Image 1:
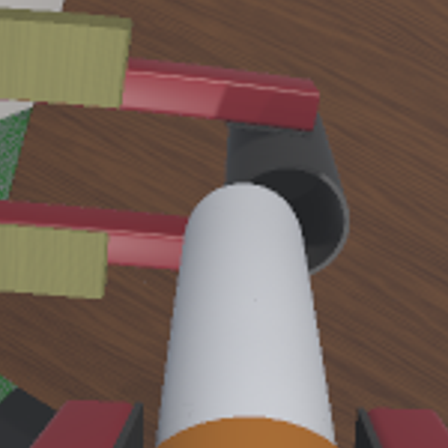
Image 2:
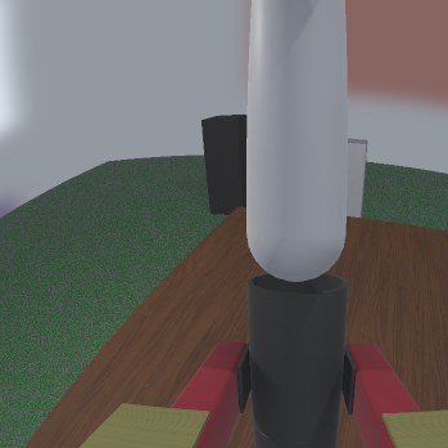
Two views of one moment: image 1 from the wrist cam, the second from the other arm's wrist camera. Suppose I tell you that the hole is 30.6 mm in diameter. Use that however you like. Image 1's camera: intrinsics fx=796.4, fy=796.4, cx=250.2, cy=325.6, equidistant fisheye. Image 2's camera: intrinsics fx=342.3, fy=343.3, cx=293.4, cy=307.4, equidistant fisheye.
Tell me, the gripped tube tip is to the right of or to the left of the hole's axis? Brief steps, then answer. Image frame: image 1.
Tip at x=242, y=219, hole at x=286, y=223
Gap along the axis ≈ 2.9 mm
Pushed straight in, it lands at x=242, y=214
Its miss has a component of 42.9 px to the left
Scale that way ≈ 3.85 px/mm
Offset = 42.9 / 3.85 = 11.1 mm
Final answer: left
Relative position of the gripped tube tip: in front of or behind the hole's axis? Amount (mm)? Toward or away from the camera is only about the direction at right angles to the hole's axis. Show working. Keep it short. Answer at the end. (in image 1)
Image 1: tip at x=242, y=219, hole at x=286, y=223
Image 2: tip at x=295, y=279, hole at x=297, y=280
Let g be the gap along the axis, d the offset away from image 1's camera, and s the offset to the right in image 1
s ≈ -11.1 mm
In image 1 it looks -2.3 mm out along the axis: 0.41 g + 0.91 d + 0.06 s = -2.3
In image 2 it looks 0.3 mm out along the axis: 0.98 g + 0.05 d + 0.22 s = 0.3
Solving: g = 3.0 mm, d = -3.1 mm
Final answer: 3.1 mm in front
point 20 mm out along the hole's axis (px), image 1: x=290, y=257
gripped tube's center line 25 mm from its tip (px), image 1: x=243, y=263
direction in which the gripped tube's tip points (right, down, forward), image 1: [-0.01, -0.52, 0.85]
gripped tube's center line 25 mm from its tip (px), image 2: x=296, y=193
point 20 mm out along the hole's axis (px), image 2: x=298, y=219
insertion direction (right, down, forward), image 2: [-0.01, 0.95, 0.30]
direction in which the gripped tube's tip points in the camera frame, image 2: [-0.01, 0.96, 0.29]
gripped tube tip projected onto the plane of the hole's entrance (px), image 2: x=295, y=289
